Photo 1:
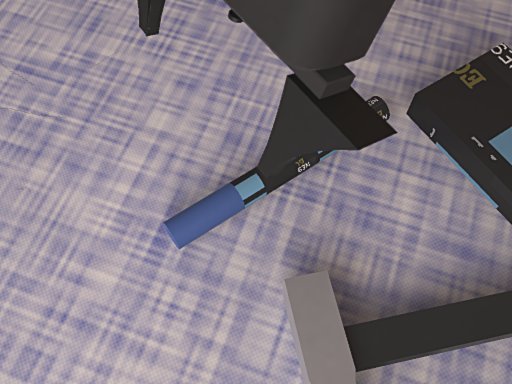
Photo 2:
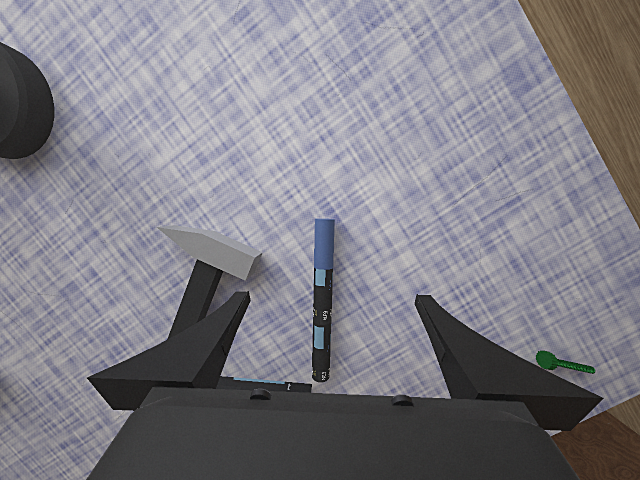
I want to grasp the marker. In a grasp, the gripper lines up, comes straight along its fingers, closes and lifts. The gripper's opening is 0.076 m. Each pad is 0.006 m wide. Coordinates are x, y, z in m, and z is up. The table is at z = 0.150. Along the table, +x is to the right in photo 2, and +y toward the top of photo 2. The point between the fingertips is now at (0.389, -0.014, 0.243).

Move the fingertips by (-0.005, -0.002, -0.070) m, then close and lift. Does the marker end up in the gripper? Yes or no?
No
